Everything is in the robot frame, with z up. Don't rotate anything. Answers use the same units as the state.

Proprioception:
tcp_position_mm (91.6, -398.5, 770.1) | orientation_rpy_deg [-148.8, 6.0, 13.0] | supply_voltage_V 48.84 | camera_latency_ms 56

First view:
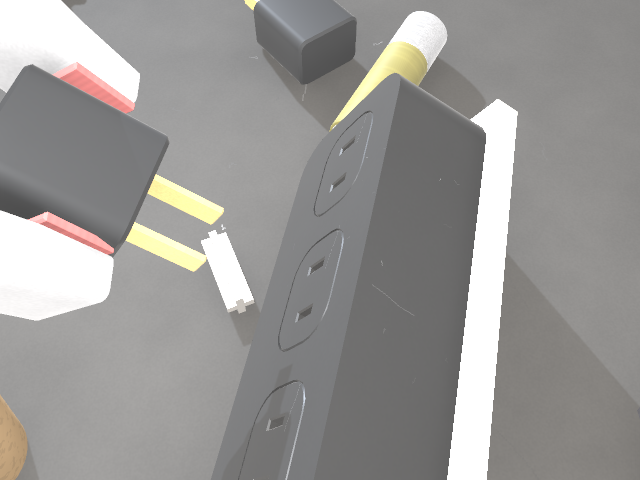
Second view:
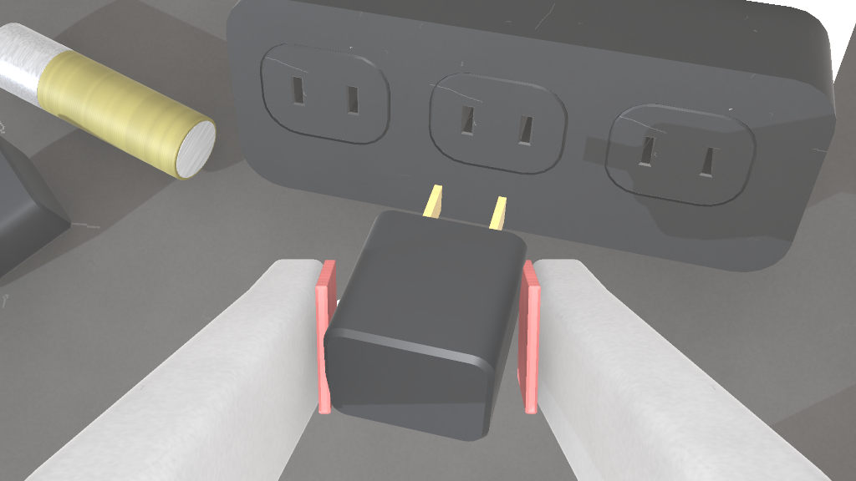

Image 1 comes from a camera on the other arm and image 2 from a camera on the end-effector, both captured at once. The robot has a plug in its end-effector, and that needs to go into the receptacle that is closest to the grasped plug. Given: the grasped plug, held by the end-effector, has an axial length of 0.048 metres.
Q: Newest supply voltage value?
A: 48.84 V
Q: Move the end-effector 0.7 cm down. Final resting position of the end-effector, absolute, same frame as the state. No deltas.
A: (91.6, -398.5, 763.1)
